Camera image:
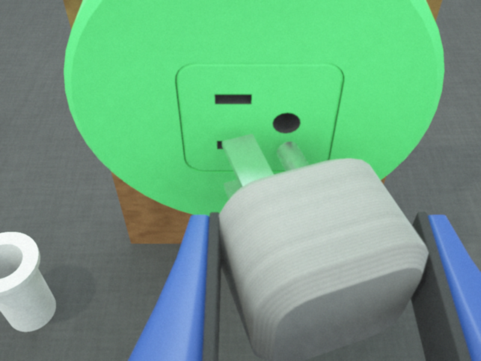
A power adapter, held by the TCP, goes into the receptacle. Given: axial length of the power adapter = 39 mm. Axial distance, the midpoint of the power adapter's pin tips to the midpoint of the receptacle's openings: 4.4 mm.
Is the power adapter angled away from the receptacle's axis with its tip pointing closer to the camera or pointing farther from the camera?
closer
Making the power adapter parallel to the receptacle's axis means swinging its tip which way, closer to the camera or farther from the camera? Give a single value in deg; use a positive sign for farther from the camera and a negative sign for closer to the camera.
2
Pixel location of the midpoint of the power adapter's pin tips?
(260, 154)
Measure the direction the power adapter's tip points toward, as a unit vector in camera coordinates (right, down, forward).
[-0.33, -0.72, 0.61]
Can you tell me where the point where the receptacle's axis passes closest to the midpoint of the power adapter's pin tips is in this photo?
(258, 137)
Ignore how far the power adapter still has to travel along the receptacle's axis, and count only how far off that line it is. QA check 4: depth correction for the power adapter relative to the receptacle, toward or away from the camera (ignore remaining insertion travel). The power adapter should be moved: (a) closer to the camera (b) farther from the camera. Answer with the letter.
a
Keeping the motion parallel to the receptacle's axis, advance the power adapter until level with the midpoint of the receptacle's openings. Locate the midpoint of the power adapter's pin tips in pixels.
(259, 140)
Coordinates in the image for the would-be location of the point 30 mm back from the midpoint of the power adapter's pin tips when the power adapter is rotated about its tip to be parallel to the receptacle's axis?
(264, 281)
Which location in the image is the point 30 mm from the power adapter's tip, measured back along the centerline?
(321, 274)
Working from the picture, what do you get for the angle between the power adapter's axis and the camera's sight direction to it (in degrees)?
51°
